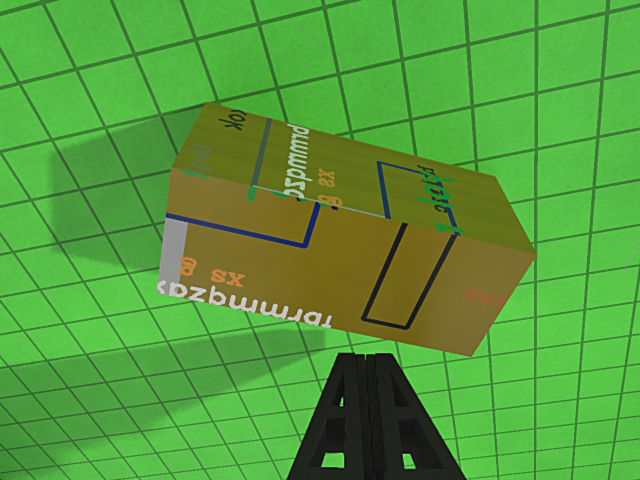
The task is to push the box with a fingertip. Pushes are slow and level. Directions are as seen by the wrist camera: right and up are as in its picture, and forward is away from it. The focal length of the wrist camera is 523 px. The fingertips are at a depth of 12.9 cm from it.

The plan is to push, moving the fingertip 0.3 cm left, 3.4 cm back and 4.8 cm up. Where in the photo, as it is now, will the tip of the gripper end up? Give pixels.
(363, 142)

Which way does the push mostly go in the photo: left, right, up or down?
up

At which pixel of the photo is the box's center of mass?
(339, 229)

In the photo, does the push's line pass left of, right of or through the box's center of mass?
Right of it

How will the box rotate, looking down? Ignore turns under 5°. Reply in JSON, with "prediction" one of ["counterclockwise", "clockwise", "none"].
{"prediction": "counterclockwise"}
